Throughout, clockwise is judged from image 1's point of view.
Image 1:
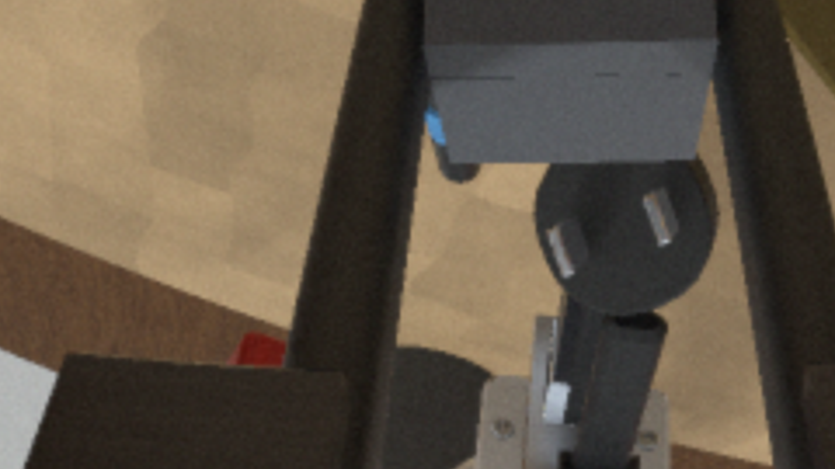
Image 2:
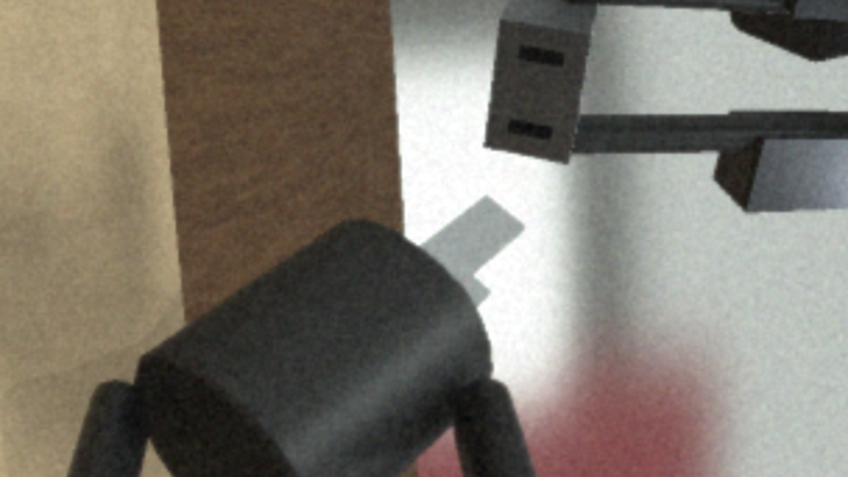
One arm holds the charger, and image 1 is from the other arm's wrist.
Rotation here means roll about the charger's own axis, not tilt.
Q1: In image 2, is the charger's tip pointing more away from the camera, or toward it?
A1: away
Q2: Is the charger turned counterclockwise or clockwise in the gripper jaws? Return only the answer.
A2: counterclockwise
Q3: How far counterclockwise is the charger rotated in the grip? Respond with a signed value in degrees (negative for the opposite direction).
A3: 15
